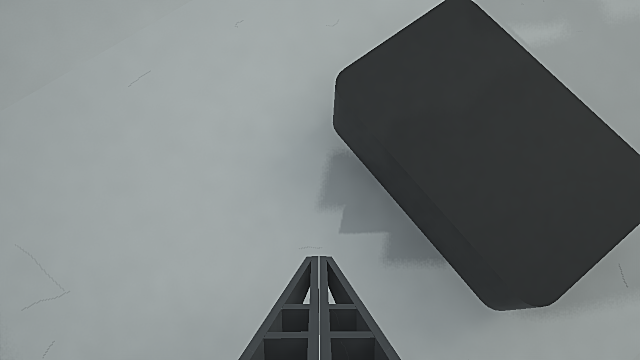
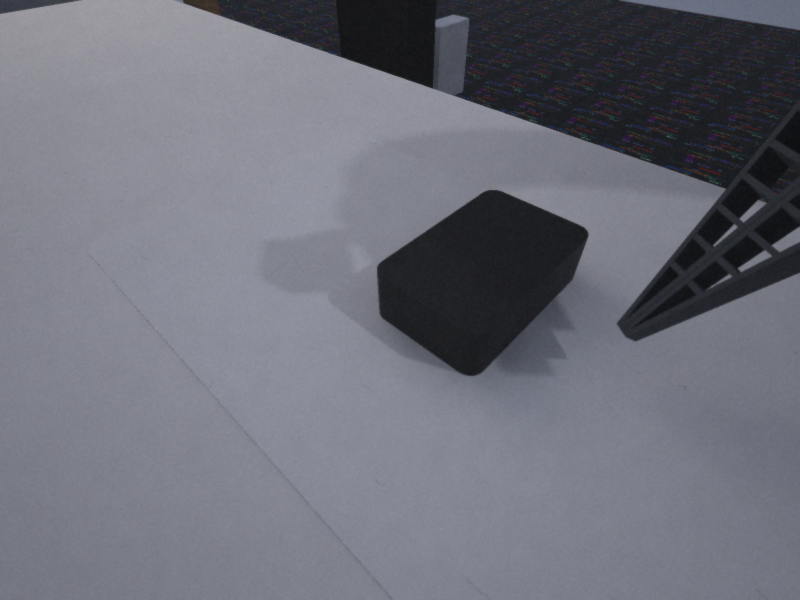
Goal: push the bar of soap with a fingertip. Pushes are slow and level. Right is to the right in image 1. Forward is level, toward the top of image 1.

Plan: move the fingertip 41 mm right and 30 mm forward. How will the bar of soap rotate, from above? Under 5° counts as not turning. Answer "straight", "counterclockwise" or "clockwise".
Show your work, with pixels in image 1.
The push goes from (319, 267) to (453, 167).
In image 1, it goes mostly right.
The center of mass is at (478, 149). Projected to the push's height, it's at (489, 138).
The push's line passes through the center of mass.
Pushing right, through the center of mass, slides it with almost no turn.
Answer: straight
